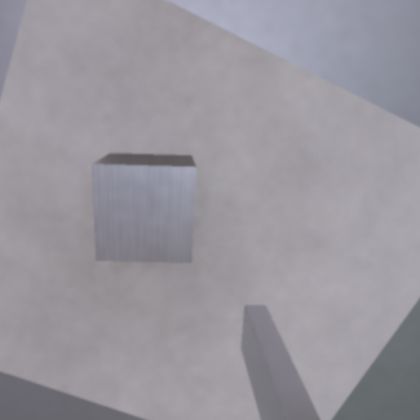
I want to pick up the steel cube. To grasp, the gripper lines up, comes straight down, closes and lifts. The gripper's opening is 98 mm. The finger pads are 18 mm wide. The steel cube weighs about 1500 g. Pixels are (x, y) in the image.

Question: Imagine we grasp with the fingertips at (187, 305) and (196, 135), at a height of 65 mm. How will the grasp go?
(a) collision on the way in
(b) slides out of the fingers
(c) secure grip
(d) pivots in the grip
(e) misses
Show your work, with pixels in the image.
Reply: Way in: clear.
Between the pads: nothing. They close 8 mm short of it.
Answer: e
